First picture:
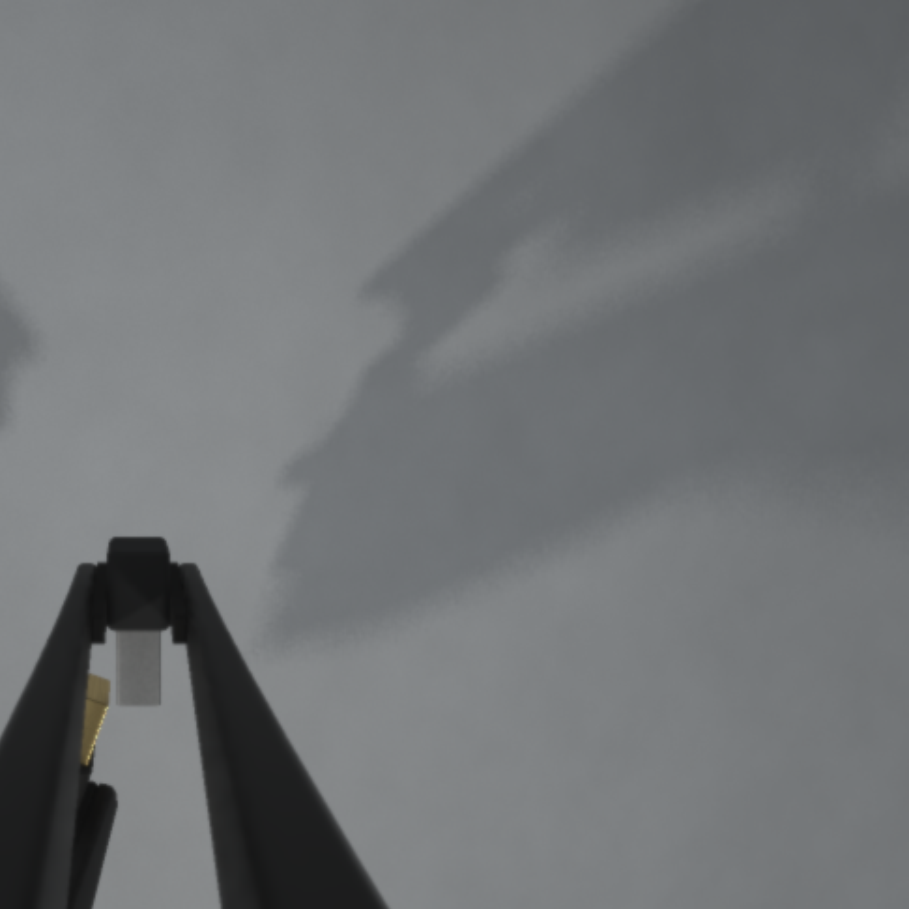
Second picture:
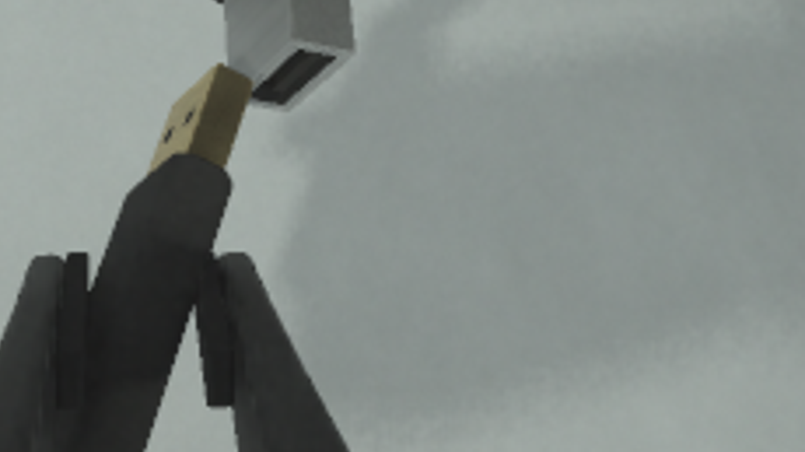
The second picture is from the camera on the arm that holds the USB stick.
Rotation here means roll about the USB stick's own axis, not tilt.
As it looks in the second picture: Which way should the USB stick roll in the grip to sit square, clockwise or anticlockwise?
anticlockwise

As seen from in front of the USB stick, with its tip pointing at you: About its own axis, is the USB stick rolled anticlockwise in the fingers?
yes

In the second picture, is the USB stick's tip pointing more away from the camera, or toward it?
away

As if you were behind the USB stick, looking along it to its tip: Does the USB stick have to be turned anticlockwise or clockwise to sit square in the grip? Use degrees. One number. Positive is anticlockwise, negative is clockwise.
24

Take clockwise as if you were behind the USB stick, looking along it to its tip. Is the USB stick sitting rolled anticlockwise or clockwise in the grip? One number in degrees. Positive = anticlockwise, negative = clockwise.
-24
